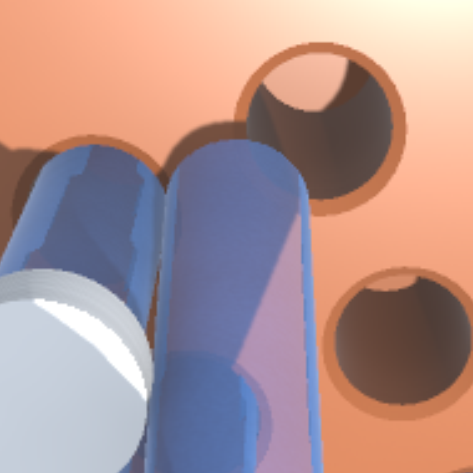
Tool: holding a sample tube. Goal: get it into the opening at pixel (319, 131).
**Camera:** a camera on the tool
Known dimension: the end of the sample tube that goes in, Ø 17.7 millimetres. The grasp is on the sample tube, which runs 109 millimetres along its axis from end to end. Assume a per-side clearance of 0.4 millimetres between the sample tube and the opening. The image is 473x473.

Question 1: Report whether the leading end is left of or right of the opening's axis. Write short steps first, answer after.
Leading end at [237, 202], opening at [319, 131]
Gap along the axis ≈ 7.1 mm
Pushed straight in, it lands at [238, 186]
Its miss has a component of 80.1 px left
Scale that way ≈ 7.91 px/mm
Offset = 80.1 / 7.91 = 10.1 mm
Final answer: Left

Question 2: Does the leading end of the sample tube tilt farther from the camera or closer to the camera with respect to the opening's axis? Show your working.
If it were straight, the sample tube would be seen about 16° from end-on
It's seen about 28° from end-on
Its tail end leans 28 - 16 = 12° farther from the camera, so its leading end points closer to the camera
Final answer: Closer

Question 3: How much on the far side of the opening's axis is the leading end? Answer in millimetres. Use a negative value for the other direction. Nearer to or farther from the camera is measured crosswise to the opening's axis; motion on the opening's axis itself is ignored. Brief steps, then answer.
Leading end at [237, 202], opening at [319, 131]
Gap along the axis ≈ 7.1 mm
Pushed straight in, it lands at [238, 186]
Its miss has a component of 56.9 px farther from the camera
Scale that way ≈ 7.86 px/mm
Offset = 56.9 / 7.86 = 7.2 mm
Final answer: 7.2

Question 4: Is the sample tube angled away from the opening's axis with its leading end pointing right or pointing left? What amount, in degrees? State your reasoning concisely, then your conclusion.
Leading end at [237, 202]
50 mm back along its center line: [234, 433]
If it were straight, that would be at [224, 347]
The difference has a component of 9.6 px right
At about 9.95 px/mm, that's 9.6 / 9.95 = 1.0 mm
Its tail end leans asin(1.0 / 50) = 1° that way, so its leading end points left
Final answer: Left, 1°
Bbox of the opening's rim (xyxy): [246, 56, 393, 203]
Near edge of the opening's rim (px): [321, 56]
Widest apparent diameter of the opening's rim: 148 px
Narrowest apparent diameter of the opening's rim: 146 px
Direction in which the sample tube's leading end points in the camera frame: [-0.03, -0.64, 0.77]
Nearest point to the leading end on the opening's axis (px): [320, 145]
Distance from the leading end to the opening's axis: 12.5 mm
